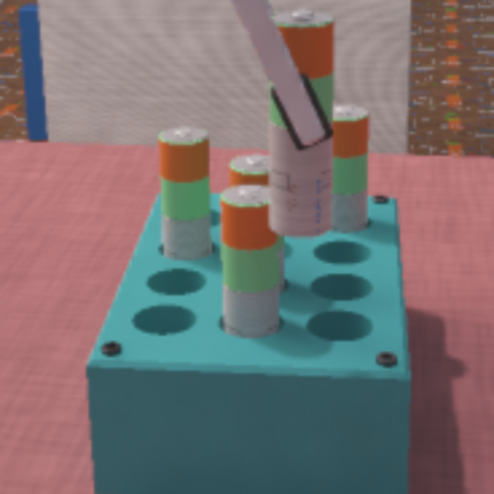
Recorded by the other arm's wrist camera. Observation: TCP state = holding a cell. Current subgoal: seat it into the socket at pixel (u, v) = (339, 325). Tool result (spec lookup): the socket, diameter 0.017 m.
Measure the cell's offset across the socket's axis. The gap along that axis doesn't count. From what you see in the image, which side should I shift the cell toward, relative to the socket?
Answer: The right
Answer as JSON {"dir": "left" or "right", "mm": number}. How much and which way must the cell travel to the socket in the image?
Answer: {"dir": "right", "mm": 9.6}
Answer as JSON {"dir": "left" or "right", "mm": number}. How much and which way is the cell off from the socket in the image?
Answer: {"dir": "left", "mm": 9.6}
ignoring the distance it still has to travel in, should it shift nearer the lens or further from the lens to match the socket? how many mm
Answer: further from the lens, 18.1 mm
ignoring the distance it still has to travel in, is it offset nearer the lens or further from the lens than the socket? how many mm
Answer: nearer the lens, 18.1 mm
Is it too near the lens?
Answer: Yes
